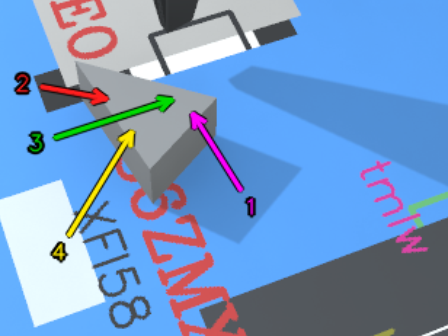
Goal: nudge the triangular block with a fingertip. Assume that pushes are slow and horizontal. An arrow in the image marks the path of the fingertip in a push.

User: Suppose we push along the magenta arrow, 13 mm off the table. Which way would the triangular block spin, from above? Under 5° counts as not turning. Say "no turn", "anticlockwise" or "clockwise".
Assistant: anticlockwise
